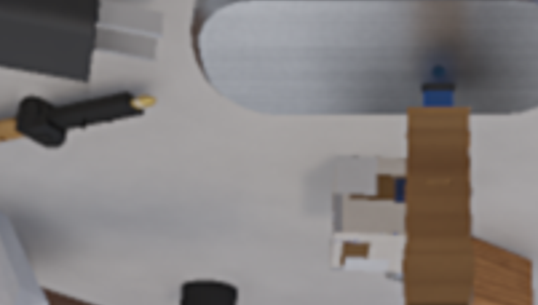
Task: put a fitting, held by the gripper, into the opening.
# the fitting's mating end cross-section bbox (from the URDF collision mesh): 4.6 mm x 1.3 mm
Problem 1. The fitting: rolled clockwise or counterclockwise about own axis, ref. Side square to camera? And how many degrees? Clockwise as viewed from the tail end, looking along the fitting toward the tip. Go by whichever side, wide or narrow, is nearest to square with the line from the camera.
Can't tell exactly from this view: probably between 22° clockwise and 9° counterclockwise. A closer look or another angle would help.
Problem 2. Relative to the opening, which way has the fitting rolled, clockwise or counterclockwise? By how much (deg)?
Hard to tell from this view: somewhere between 9° clockwise and 21° counterclockwise. A closer look or another angle would help.
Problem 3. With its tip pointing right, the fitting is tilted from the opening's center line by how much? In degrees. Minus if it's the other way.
0
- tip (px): (438,93)
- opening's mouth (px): (438,88)
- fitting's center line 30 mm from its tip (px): (438,256)
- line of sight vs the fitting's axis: 47°
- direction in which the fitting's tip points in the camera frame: [0.00, -0.87, 0.50]
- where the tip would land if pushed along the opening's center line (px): (438,88)
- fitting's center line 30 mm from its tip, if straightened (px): (438,256)
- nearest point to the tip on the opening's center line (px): (438,93)
